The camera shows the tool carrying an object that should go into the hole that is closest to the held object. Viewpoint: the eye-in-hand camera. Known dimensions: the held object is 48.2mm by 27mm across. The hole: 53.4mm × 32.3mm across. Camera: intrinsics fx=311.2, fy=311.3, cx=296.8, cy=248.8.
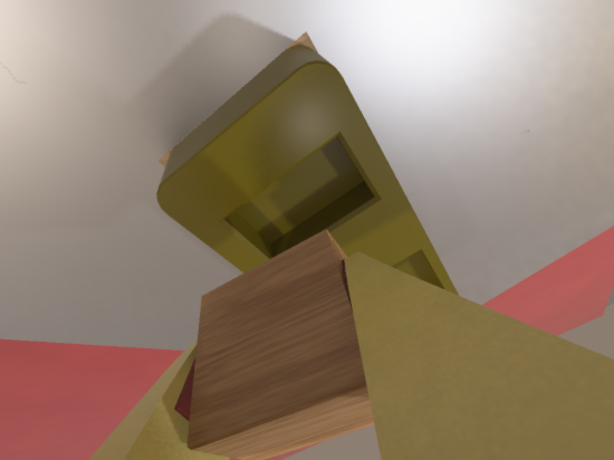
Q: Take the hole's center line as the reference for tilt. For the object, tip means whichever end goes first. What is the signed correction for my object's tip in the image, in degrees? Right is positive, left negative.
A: -2°
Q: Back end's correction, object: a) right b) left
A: a
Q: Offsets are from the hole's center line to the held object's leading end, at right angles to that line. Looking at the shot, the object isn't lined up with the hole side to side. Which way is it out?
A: Left
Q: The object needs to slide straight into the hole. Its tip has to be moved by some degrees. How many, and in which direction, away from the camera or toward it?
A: 4 degrees, away from the camera.
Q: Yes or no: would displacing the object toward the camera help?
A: Yes
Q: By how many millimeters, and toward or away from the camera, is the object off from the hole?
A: 7.1 mm away from the camera.
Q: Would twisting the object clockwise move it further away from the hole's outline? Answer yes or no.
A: Yes
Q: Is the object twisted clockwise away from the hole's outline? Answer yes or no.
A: Yes
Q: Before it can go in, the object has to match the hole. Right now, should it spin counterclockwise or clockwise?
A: counterclockwise
